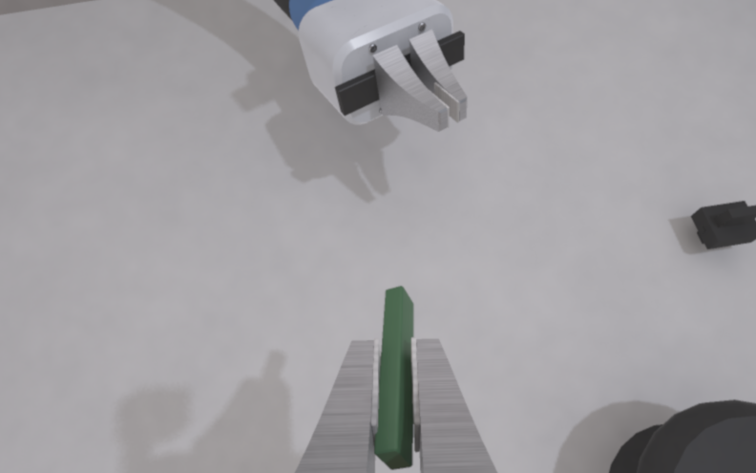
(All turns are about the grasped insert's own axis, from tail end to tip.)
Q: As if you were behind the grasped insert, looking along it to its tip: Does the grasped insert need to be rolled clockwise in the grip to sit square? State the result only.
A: Yes
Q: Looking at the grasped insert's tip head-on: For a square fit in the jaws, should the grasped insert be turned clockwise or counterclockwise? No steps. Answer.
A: Counterclockwise
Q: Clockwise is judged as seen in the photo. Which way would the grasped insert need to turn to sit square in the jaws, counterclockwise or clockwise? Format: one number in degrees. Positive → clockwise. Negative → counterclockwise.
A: 22
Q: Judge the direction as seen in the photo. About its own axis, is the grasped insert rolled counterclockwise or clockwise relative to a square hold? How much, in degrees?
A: Counterclockwise, 22 degrees
